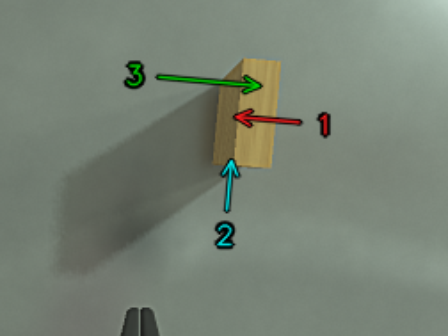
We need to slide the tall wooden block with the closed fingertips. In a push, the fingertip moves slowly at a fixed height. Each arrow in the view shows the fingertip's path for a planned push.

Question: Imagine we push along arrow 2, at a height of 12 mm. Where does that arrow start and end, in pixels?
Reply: From (226, 210) to (231, 160)

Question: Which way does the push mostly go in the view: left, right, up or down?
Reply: up

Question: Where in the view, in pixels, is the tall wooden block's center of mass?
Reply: (242, 119)

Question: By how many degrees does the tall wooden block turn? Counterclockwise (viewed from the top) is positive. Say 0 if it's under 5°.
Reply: 0
